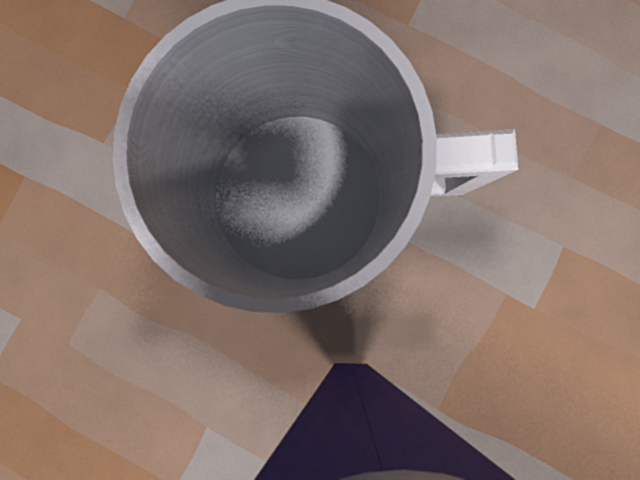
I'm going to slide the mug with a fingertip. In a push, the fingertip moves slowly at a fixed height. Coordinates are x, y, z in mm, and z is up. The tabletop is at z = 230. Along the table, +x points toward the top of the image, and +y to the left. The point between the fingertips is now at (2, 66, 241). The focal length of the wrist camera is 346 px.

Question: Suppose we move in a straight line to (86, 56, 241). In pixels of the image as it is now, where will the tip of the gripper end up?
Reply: (373, 178)

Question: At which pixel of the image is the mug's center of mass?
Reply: (306, 184)

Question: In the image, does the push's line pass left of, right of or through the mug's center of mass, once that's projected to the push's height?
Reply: Right of it

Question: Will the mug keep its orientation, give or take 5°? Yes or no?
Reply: No
